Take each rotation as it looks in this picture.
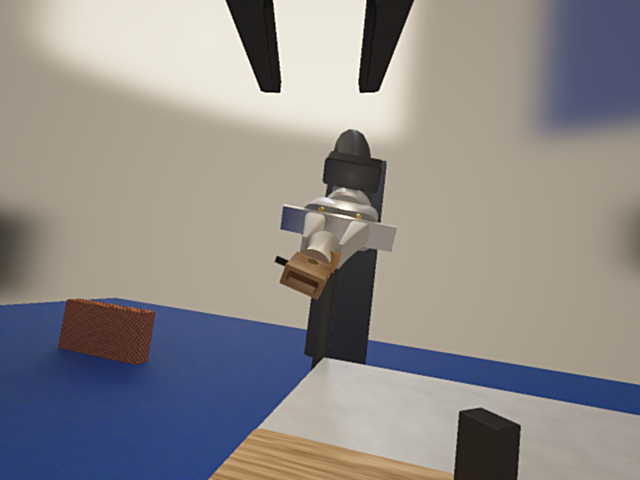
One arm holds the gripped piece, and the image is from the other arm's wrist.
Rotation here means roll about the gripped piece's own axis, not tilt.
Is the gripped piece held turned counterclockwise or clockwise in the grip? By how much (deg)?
11.7° clockwise
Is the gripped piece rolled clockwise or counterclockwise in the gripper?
Clockwise
